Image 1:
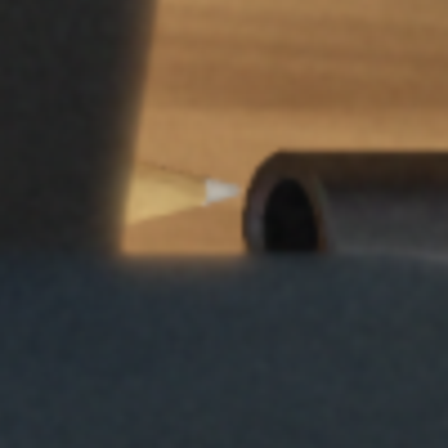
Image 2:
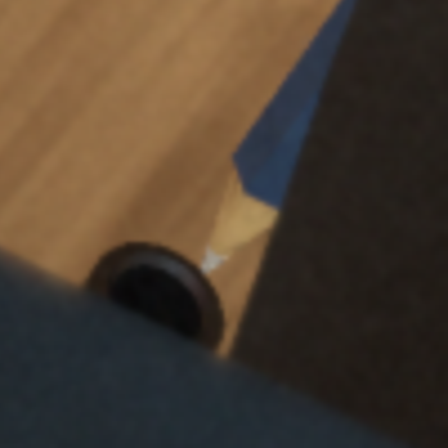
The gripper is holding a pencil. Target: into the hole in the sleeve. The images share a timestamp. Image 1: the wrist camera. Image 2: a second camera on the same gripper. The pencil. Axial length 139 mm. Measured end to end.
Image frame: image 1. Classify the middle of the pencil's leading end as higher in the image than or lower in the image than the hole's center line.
higher

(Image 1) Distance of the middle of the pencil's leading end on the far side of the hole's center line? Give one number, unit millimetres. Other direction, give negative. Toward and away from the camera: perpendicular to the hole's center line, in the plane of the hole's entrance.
2

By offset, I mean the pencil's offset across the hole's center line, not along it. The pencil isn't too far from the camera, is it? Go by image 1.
Yes, it is.

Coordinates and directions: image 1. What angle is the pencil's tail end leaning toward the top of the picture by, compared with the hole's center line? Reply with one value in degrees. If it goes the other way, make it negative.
0.0

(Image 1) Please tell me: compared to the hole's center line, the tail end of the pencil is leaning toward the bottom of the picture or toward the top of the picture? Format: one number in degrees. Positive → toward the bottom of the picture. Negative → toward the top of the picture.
0.0
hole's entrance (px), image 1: [282, 235]
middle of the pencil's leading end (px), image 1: [237, 190]
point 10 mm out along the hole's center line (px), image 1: [146, 235]
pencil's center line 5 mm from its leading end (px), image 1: [170, 190]
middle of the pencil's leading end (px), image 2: [205, 269]
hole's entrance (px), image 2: [160, 302]
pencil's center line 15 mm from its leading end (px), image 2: [294, 143]
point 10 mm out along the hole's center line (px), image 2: [219, 217]
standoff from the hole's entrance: 2 mm
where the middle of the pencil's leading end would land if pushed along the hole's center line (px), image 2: [191, 287]
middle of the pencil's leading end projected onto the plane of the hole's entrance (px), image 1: [267, 190]

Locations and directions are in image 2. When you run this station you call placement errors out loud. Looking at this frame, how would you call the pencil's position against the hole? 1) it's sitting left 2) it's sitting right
2

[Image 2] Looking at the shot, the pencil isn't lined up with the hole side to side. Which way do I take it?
Left
